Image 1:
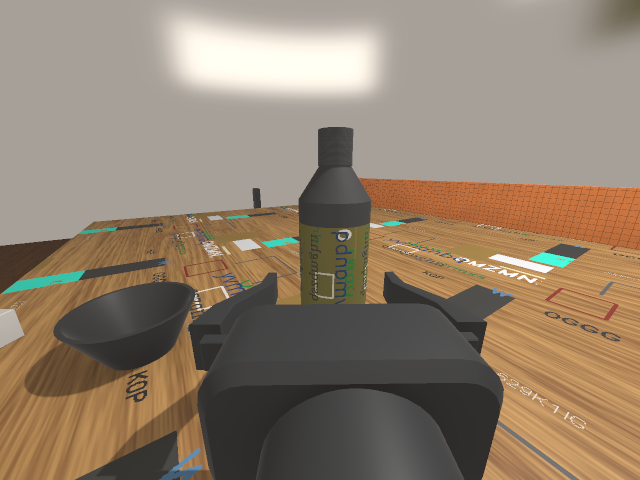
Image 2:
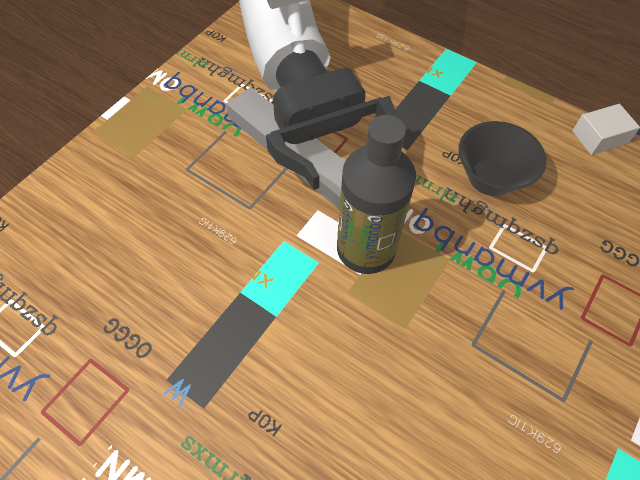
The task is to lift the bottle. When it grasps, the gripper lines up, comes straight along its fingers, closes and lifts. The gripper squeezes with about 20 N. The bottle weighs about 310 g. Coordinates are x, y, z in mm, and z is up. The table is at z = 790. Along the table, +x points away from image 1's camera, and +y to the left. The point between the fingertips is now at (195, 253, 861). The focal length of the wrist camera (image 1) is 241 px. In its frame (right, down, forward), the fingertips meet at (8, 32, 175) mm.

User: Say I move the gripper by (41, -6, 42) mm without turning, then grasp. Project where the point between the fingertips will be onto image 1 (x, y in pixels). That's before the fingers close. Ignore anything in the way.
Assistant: (336, 216)

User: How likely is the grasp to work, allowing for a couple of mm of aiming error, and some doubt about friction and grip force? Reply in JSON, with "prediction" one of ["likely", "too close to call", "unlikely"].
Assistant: {"prediction": "likely"}

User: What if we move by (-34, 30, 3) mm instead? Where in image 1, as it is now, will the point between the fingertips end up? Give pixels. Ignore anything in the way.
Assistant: (281, 305)

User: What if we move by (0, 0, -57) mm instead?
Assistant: (330, 350)
